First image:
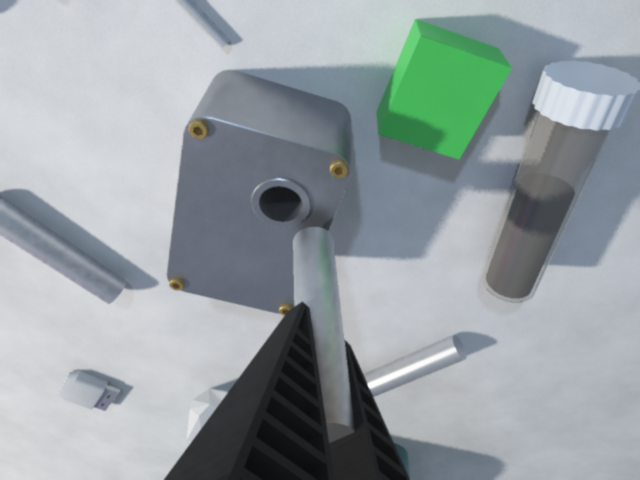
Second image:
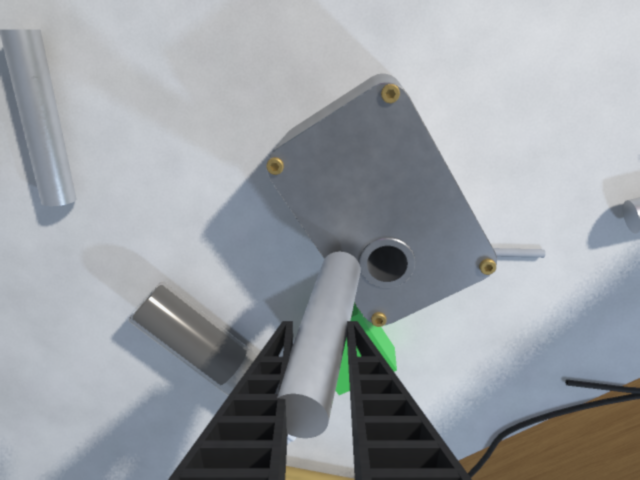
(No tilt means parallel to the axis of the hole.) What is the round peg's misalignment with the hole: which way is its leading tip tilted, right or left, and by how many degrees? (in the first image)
Left, 6 degrees
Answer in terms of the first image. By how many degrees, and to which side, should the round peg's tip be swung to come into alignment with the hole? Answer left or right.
6 degrees, right
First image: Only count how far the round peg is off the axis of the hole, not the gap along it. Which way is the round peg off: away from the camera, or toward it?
away
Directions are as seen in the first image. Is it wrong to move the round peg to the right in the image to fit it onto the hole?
Yes
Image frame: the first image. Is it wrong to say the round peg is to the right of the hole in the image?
No
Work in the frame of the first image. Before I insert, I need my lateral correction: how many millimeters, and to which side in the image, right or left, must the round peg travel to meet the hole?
15.0 mm, left
